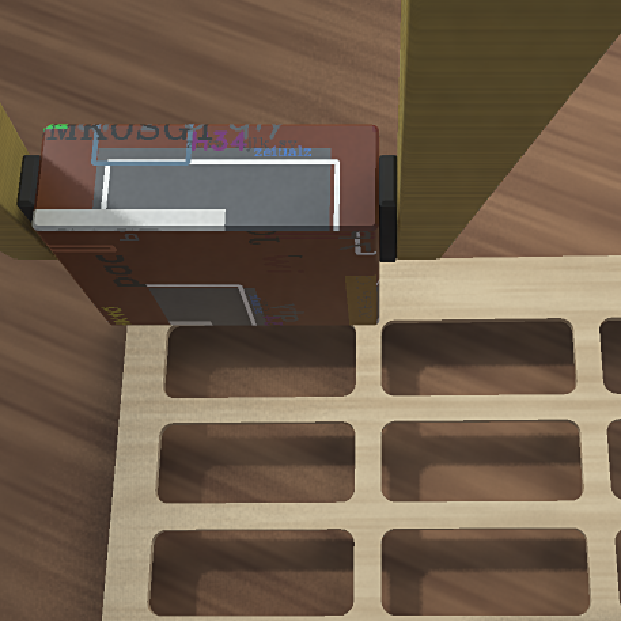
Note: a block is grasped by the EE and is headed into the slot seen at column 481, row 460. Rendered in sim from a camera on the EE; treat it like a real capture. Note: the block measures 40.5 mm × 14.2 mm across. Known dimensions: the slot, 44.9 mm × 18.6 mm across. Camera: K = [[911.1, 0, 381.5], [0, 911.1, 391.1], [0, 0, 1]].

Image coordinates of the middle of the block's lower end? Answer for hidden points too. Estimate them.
[246, 282]

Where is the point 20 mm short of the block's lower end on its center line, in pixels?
[224, 220]

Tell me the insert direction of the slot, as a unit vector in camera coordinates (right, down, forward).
[0.04, 0.29, 0.96]

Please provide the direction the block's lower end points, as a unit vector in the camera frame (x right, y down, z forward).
[0.00, 0.29, 0.96]

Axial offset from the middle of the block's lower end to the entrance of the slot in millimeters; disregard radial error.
Unclear from nearly end-on: probably 58 to 79 mm. A side view would settle it.

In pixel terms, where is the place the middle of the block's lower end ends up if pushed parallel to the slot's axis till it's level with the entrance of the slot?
[303, 413]

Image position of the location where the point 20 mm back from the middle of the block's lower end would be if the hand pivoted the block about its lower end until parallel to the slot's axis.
[218, 220]

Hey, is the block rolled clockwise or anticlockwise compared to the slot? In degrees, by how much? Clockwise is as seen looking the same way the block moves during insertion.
0 degrees

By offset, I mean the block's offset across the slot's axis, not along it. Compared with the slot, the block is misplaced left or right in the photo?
Left

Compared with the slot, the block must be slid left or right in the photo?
Right

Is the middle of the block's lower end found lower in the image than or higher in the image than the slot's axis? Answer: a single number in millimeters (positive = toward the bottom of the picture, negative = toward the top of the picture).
-11.2

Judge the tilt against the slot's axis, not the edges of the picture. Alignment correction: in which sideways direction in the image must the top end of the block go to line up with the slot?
Left

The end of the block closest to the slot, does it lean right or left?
It leans left.
